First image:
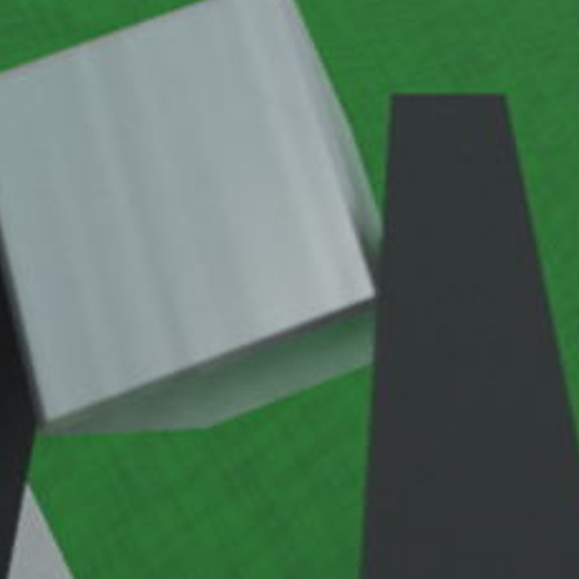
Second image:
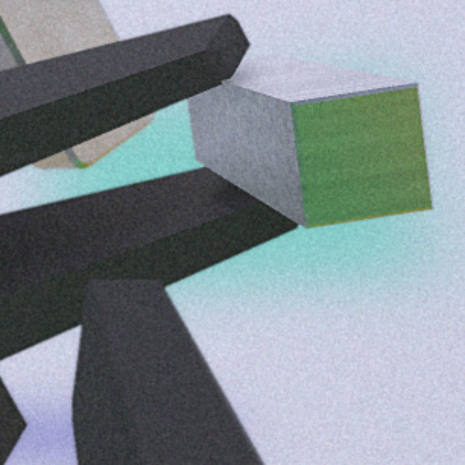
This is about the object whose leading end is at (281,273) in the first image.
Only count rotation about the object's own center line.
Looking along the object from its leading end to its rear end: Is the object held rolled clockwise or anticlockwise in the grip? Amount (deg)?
20° clockwise
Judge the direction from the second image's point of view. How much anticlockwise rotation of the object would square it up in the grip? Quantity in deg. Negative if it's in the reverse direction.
20
